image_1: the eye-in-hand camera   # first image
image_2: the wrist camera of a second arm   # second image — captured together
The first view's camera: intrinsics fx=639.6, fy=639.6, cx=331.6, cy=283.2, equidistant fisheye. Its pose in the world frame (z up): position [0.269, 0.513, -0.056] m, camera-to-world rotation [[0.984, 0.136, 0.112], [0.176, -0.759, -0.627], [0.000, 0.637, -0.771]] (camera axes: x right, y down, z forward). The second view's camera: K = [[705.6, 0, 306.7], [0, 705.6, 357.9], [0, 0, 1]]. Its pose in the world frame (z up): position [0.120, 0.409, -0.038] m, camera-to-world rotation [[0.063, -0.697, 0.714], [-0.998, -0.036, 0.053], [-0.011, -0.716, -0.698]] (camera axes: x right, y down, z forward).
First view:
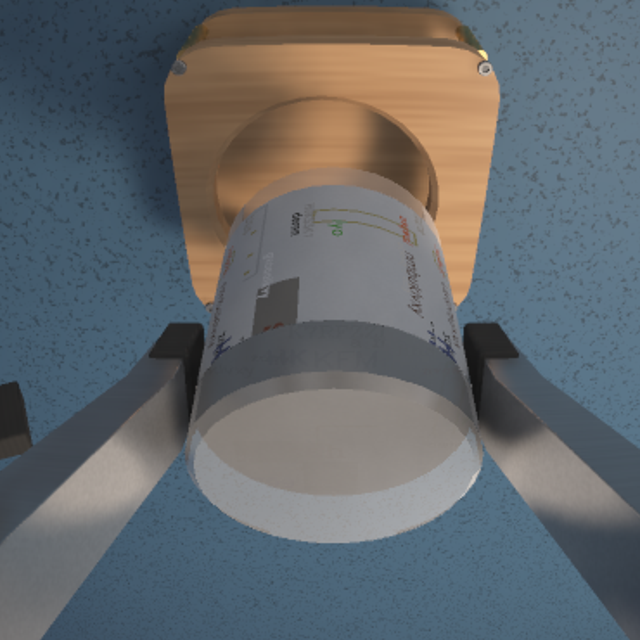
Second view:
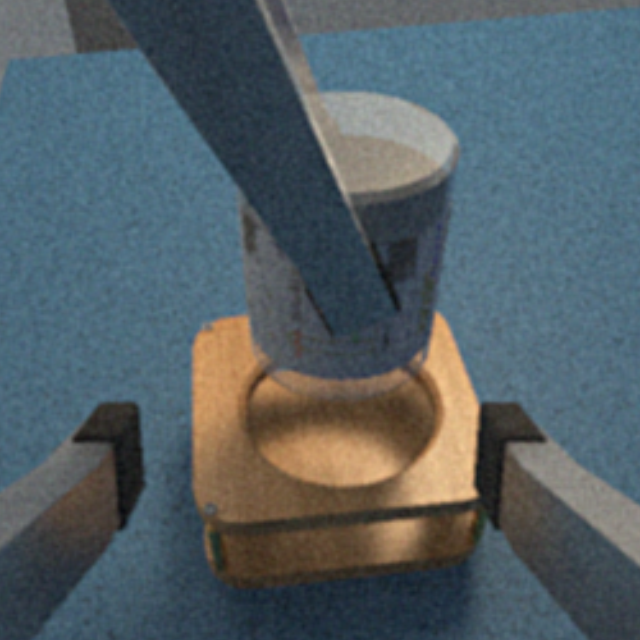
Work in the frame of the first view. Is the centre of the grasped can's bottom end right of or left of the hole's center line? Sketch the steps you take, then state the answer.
Leading end at [333, 257], hole at [322, 204]
Gap along the axis ≈ 26.9 mm
Pushed straight in, it lands at [333, 203]
Its miss has a component of 11.1 px right
Scale that way ≈ 3.29 px/mm
Offset = 11.1 / 3.29 = 3.4 mm
Final answer: right

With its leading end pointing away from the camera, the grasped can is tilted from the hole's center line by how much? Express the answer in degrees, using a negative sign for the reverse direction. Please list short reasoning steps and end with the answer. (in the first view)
If it were straight, the grasped can would be seen about 37° from end-on
It's seen about 37° from end-on
Its rear end leans 37 - 37 = 0°
Final answer: 0

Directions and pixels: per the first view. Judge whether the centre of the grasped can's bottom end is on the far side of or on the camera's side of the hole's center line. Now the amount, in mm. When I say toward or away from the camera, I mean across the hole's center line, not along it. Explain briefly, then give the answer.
The first view: leading end at [333, 257], hole at [322, 204]
The second view: leading end at [339, 339], hole at [340, 402]
Let g be the gap along the axis, d the offset away from the first view's camera, and s the offset to the right in the first view
s ≈ 3.4 mm
In the first view it looks 14.2 mm out along the axis: 0.54 g + 0.84 d - 0.01 s = 14.2
In the second view it looks -0.8 mm across the axis (right is positive): 0.99 d - 0.16 s = -0.8
Solving: g = 26.8 mm, d = -0.3 mm
Final answer: 0.3 mm to the camera's side

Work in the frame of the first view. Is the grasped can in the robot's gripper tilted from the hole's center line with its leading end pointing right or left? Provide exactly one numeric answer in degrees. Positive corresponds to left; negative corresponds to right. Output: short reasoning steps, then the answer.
Leading end at [333, 257]
50 mm back along its center line: [333, 400]
If it were straight, that would be at [333, 400]
The difference has a component of 0.0 px left
At about 4.72 px/mm, that's 0.0 / 4.72 = 0.0 mm
Its rear end leans asin(0.0 / 50) = 0° that way
Final answer: 0
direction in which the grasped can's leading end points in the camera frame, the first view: [0.00, -0.64, 0.77]
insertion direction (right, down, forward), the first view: [0.00, -0.64, 0.77]
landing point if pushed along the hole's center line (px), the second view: [338, 395]

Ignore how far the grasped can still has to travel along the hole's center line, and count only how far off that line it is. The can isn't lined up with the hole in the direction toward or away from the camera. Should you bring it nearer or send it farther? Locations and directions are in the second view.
Nearer

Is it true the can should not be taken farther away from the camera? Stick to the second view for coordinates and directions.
Yes

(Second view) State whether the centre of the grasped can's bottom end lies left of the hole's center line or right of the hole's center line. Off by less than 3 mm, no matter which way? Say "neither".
neither

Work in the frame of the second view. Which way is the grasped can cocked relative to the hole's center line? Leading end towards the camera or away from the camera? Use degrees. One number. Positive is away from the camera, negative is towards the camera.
0

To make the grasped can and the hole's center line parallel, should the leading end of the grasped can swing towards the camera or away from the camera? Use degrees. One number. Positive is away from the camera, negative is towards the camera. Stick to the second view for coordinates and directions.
0
